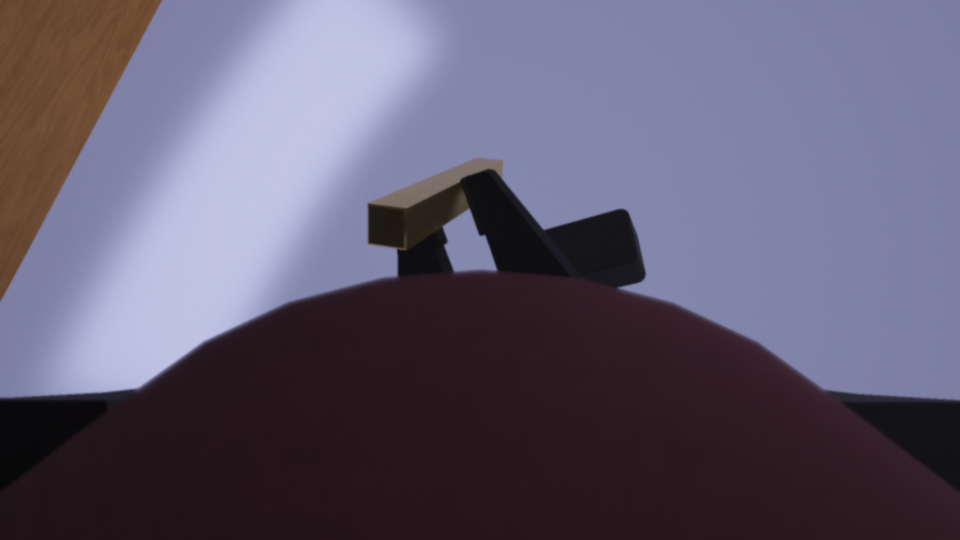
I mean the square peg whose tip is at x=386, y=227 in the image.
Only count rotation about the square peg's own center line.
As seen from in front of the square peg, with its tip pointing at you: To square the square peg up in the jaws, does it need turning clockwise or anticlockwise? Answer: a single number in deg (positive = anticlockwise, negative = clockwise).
+23.1
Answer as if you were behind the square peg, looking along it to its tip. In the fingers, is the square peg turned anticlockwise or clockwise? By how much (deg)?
Anticlockwise, 23.1°
